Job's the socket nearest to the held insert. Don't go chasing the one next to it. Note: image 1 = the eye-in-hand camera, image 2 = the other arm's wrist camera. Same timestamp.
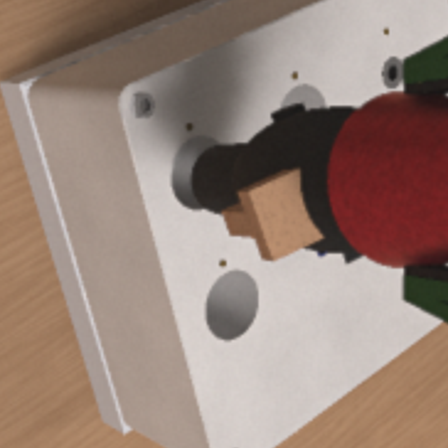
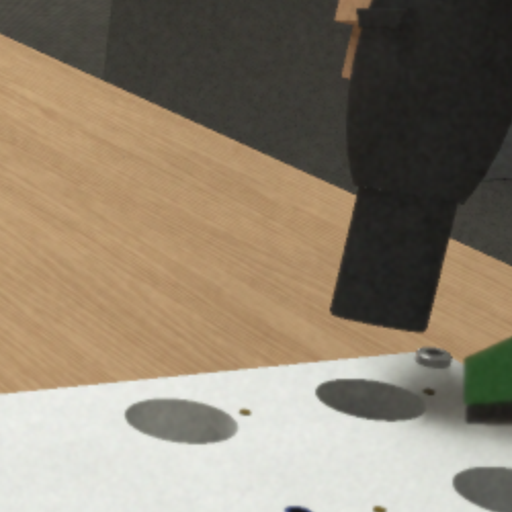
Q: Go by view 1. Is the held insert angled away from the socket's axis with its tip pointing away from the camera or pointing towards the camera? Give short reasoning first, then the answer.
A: Tip at (221, 179)
50 mm back along its center line: (354, 179)
If it were straight, that would be at (404, 211)
The difference has a component of 46.7 px towards the camera
At about 3.6 px/mm, that's 46.7 / 3.6 = 13.0 mm
Its tail end leans asin(13.0 / 50) = 15° that way, so its tip points away from the camera
Final answer: away
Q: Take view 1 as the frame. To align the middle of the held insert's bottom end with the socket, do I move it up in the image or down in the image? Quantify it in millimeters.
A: up, 0.7 mm
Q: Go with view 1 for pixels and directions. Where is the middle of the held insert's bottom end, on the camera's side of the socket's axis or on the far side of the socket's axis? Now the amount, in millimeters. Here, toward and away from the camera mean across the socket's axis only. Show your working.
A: View 1: tip at (221, 179), socket at (200, 173)
View 2: tip at (377, 323), socket at (370, 399)
Let g be the gap along the axis, d the offset away from view 1's camera, and s the offset downward in view 1
s ≈ 0.7 mm
In view 1 it looks 4.9 mm out along the axis: 0.66 g + 0.75 d = 4.9
In view 2 it looks 12.7 mm out along the axis: 0.93 g - 0.36 d - 0.06 s = 12.7
Solving: g = 12.1 mm, d = -4.1 mm
Final answer: camera's side, 4.1 mm
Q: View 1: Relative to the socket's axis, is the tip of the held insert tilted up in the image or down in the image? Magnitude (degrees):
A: down, 5°
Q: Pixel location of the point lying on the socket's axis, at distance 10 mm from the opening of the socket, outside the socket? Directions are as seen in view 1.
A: (228, 177)
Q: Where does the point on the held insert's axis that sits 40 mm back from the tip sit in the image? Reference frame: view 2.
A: (435, 81)
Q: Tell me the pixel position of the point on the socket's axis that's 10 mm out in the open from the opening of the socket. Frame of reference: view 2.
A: (381, 344)
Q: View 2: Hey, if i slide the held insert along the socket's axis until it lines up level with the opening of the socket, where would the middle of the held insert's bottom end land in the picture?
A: (363, 389)
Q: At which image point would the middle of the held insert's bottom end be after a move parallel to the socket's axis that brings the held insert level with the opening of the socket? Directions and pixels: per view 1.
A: (187, 173)
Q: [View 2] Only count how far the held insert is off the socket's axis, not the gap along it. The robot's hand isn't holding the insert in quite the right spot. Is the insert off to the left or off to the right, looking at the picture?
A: It's off to the left.
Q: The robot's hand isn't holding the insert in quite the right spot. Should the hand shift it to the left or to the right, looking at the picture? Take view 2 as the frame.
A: It should shift it to the right.
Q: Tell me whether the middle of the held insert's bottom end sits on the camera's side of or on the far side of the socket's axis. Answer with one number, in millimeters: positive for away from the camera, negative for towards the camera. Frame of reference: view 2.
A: +3.9
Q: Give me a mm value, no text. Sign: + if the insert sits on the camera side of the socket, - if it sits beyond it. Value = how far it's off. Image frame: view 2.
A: -3.9
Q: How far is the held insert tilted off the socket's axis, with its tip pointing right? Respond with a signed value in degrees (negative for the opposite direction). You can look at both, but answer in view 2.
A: -2
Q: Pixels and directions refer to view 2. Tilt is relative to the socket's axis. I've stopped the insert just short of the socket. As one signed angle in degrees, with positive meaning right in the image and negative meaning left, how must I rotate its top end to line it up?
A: -2°
